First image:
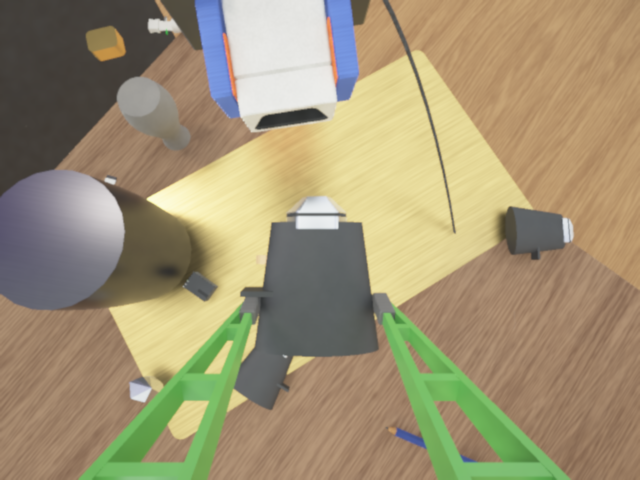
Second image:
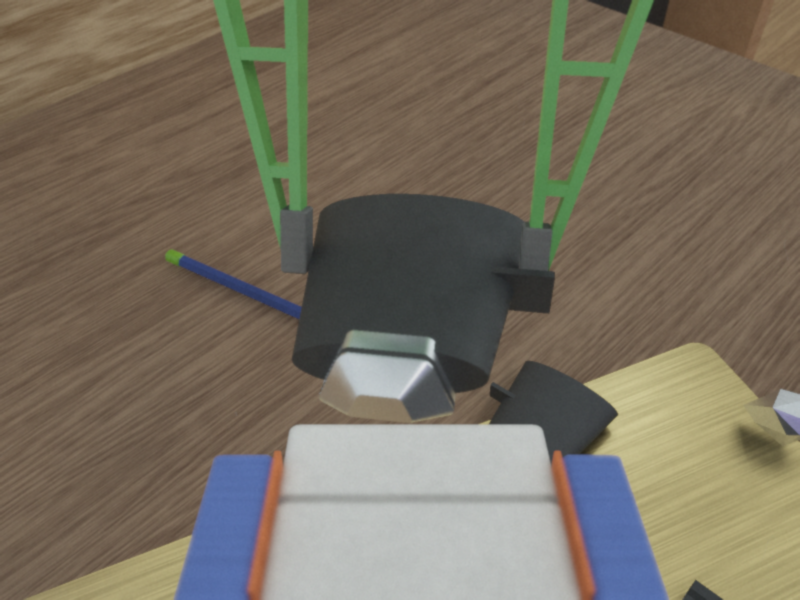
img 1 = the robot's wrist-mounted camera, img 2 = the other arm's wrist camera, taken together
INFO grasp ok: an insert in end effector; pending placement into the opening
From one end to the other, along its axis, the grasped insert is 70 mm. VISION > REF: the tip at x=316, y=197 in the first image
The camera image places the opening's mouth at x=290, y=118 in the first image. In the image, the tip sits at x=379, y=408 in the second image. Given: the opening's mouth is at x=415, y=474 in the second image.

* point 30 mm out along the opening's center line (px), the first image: x=302, y=196
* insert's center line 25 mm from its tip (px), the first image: x=316, y=252
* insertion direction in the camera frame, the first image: [-0.15, -0.98, -0.10]
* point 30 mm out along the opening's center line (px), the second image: x=412, y=345
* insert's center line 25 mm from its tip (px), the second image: x=398, y=327
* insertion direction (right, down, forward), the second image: [0.00, 0.57, -0.82]
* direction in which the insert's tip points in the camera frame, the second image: [-0.15, 0.59, -0.79]
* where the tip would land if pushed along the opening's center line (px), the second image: x=374, y=541
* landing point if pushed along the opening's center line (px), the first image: x=306, y=128

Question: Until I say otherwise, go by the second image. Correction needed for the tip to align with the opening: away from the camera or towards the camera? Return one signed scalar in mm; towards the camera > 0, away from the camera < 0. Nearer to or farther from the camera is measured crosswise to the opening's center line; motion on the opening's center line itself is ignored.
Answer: 16

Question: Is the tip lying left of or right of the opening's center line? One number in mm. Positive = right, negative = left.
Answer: -6

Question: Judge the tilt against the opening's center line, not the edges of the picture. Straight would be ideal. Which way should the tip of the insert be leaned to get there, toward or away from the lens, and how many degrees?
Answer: Toward the lens, 2°

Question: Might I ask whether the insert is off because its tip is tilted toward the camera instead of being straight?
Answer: No

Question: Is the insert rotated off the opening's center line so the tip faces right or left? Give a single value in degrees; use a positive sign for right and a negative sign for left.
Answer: -8

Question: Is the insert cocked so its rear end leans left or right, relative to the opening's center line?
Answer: right

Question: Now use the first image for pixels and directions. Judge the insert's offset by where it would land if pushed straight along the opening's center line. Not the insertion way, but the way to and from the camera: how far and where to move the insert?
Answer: 16 mm closer to the camera

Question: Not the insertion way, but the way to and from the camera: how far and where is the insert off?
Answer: 16 mm too far from the camera
